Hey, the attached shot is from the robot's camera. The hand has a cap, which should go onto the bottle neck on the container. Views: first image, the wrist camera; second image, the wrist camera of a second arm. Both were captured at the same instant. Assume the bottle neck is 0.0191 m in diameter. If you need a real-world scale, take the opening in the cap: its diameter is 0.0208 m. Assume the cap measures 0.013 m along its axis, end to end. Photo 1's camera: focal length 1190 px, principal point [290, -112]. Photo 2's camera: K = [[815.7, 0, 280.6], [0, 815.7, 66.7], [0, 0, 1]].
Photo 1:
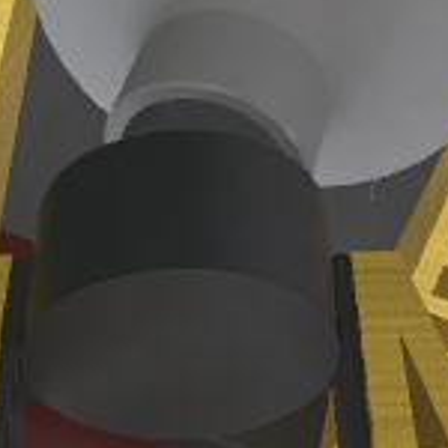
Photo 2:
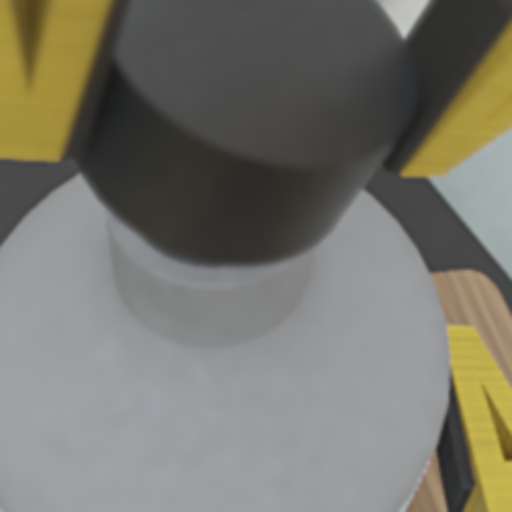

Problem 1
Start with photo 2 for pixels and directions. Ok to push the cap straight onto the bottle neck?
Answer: No. Swing the cap's tail end 16° left, pivoting on its leading end. Then slide it straight on.
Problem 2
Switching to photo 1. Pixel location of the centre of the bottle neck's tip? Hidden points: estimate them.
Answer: [204, 164]
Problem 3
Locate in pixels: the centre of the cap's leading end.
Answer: [184, 220]
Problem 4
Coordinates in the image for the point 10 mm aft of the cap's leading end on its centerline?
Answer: [182, 329]
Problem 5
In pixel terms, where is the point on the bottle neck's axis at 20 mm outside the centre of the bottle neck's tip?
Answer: [134, 359]
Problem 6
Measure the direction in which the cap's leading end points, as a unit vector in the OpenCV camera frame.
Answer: [-0.06, -0.63, 0.78]
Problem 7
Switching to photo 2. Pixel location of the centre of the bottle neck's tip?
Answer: [215, 191]
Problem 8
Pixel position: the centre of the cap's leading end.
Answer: [216, 139]
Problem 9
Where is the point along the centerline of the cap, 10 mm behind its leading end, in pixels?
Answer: [255, 57]
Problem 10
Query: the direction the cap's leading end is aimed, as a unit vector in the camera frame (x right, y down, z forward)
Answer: [-0.34, 0.67, 0.66]
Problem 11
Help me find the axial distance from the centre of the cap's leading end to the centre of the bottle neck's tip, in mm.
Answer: 6.6
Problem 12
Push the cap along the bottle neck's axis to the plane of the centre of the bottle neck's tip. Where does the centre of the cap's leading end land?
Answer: [215, 189]
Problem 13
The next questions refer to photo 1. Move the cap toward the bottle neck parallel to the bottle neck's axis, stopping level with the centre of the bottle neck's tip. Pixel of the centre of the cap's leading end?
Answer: [204, 163]
